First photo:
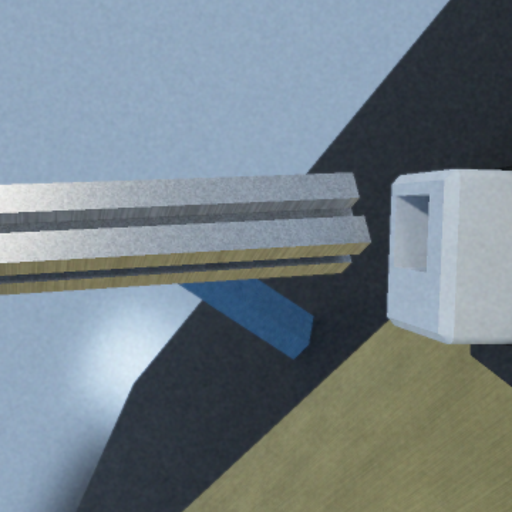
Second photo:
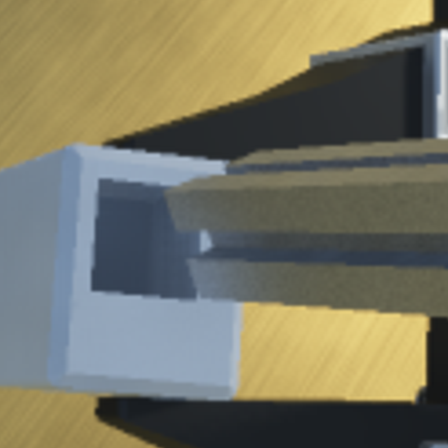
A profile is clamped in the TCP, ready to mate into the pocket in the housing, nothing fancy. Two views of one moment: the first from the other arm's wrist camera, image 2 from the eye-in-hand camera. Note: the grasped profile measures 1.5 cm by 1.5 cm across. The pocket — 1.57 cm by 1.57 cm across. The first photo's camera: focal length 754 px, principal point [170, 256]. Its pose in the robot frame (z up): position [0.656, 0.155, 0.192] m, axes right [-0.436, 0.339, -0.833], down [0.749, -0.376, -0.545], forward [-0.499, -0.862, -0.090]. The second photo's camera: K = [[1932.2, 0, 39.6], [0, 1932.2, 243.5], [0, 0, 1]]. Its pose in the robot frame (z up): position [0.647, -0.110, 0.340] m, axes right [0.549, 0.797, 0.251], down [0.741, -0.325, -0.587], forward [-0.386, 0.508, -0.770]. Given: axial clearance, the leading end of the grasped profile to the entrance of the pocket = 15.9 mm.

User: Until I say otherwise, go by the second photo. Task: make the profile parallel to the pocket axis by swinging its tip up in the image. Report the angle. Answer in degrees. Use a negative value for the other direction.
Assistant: -5.0
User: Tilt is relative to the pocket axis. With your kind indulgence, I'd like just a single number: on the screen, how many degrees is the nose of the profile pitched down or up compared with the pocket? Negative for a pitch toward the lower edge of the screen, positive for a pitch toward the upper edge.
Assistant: +5.0°
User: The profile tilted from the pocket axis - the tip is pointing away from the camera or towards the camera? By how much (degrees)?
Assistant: Towards, 4.0°
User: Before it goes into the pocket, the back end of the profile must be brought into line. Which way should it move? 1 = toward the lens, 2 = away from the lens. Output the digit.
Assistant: 1
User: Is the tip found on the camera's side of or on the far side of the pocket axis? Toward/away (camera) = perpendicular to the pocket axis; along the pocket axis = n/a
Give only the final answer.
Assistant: Far side
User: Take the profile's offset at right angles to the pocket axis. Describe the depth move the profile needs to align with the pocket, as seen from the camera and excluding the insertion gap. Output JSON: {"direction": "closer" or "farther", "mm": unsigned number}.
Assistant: {"direction": "closer", "mm": 5.5}
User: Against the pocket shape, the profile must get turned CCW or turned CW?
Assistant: CW
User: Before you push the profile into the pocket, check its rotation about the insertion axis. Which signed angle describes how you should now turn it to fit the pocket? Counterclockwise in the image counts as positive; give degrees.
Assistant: -27.1°
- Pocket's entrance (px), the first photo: [410, 232]
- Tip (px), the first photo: [346, 224]
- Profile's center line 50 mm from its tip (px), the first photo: [98, 236]
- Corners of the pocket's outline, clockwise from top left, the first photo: [396, 195], [429, 193], [426, 272], [393, 266]
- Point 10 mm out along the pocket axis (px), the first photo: [364, 231]
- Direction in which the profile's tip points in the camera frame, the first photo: [0.98, -0.06, 0.21]
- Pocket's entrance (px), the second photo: [147, 239]
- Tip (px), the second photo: [229, 224]
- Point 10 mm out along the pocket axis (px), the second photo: [174, 234]
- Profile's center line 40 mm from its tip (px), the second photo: [396, 224]
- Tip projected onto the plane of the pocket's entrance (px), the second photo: [184, 233]
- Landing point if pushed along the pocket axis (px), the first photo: [422, 225]
